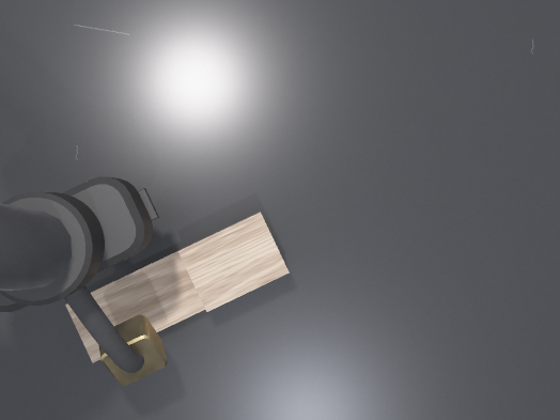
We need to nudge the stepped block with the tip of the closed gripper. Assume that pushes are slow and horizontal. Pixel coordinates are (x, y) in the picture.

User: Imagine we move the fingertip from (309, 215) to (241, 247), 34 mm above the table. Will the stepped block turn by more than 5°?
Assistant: No.
